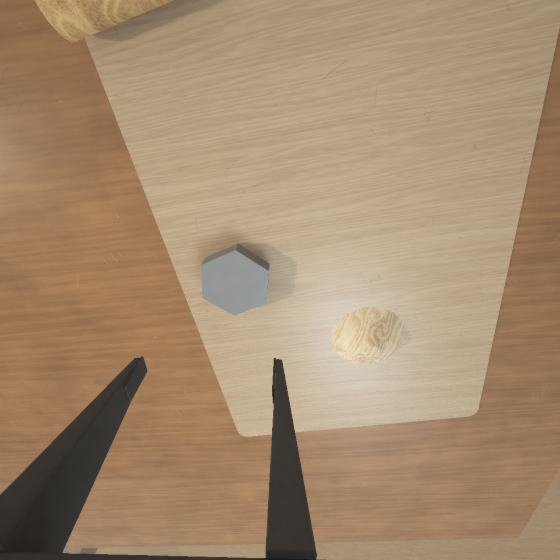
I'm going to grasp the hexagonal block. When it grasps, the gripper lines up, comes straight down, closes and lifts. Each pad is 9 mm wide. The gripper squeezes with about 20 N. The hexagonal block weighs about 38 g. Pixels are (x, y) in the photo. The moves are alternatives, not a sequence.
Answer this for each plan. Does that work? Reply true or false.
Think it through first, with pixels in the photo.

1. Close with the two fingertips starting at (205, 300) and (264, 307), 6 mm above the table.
Way in: clear.
The fingers overlap it by 9 mm from their tips.
They meet a corner or a slope.
That's too steep for friction to hold.
Answer: false

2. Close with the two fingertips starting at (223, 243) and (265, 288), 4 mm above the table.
Way in: a finger hits the hexagonal block at (260, 297).
Answer: false
